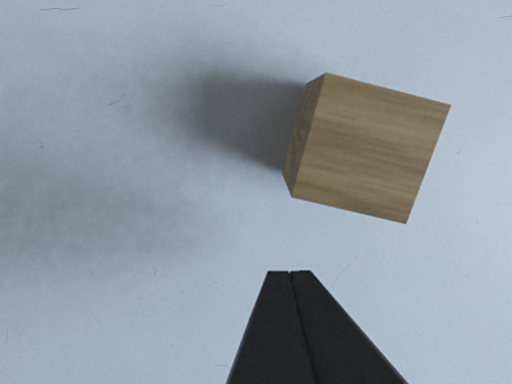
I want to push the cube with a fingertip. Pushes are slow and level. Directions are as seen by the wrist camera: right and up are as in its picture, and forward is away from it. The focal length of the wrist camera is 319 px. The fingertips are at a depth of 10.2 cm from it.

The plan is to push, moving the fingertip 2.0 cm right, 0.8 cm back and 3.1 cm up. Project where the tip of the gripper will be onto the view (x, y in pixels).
[359, 180]

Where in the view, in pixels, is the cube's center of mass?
[350, 146]

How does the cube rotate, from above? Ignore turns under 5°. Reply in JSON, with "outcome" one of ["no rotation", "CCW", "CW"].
{"outcome": "CCW"}

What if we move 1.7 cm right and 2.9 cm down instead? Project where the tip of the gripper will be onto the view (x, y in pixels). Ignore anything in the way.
[341, 366]

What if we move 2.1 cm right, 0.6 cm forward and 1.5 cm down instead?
[350, 315]

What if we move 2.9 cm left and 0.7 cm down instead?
[198, 297]

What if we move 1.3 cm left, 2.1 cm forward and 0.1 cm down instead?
[250, 266]
